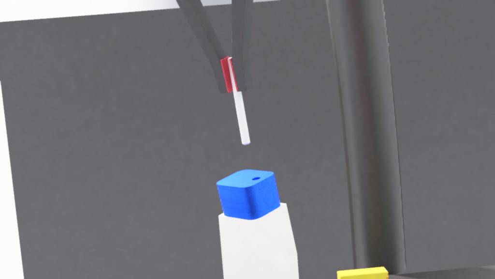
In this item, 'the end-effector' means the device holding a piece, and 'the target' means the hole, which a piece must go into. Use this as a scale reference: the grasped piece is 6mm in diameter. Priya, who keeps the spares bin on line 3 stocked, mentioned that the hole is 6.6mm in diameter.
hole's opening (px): [256, 178]
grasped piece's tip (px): [246, 144]
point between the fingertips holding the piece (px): [236, 90]
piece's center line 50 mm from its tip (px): [235, 80]
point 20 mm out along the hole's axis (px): [250, 154]
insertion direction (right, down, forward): [0.21, 0.95, 0.24]
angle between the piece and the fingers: 12°
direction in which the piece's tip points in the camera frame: [0.17, 0.98, 0.05]
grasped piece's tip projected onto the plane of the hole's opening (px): [254, 178]
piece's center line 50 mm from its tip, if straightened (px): [232, 81]

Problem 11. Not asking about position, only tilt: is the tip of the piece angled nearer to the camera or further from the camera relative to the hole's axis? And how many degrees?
nearer, 11°

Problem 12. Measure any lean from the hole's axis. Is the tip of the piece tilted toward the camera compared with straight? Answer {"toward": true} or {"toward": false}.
{"toward": true}

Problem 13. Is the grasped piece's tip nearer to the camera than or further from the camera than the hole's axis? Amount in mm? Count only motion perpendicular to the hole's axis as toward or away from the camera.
Hard to tell from this view: somewhere between 3.0 mm nearer and 8.0 mm further. A closer look or another angle would help.
